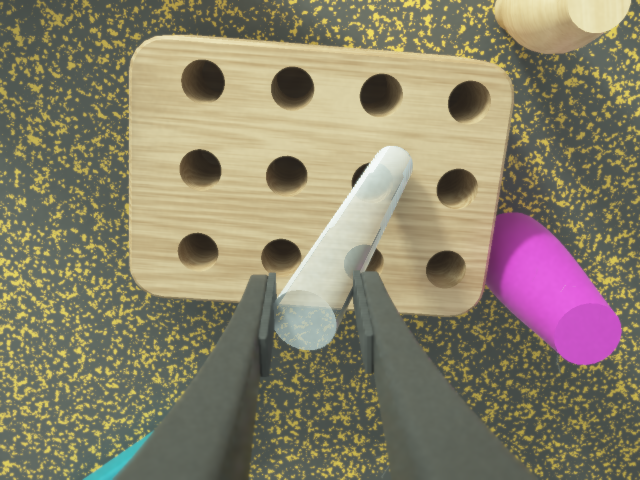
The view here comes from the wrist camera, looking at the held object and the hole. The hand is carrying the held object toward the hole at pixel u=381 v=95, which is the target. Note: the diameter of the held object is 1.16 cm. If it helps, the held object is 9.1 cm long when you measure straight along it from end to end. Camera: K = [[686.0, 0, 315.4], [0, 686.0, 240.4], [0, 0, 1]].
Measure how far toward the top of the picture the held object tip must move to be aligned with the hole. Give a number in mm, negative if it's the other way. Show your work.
Leading end at [393, 164], hole at [381, 95]
Gap along the axis ≈ 5.0 mm
Pushed straight in, it lands at [391, 161]
Its miss has a component of 65.6 px toward the bottom of the picture
Scale that way ≈ 3.47 px/mm
Offset = 65.6 / 3.47 = 18.9 mm
So: 18.9
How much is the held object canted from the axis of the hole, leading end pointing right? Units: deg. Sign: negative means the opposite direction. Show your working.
Leading end at [393, 164]
50 mm back along its center line: [356, 229]
If it were straight, that would be at [421, 207]
The difference has a component of 63.1 px left
At about 4.55 px/mm, that's 63.1 / 4.55 = 13.9 mm
Its tail end leans asin(13.9 / 50) = 16° that way, so its leading end points right
So: 16
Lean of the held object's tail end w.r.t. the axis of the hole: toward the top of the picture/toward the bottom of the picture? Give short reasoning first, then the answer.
Leading end at [393, 164]
50 mm back along its center line: [356, 229]
If it were straight, that would be at [421, 207]
The difference has a component of 25.0 px toward the bottom of the picture
At about 4.41 px/mm, that's 25.0 / 4.41 = 5.7 mm
Its tail end leans asin(5.7 / 50) = 7° that way, so its leading end points toward the top of the picture
So: Down
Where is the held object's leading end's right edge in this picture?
[411, 166]
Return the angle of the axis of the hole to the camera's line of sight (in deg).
8°
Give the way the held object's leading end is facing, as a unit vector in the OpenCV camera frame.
[0.27, -0.39, 0.88]
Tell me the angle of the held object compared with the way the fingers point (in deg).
17°
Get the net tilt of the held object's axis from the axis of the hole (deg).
17°
